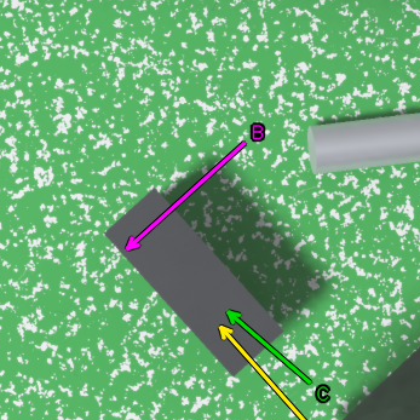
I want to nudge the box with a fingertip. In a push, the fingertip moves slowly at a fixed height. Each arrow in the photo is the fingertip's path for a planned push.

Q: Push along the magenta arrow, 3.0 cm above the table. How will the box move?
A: It slides, and turns counterclockwise by about 40° (seen from above).
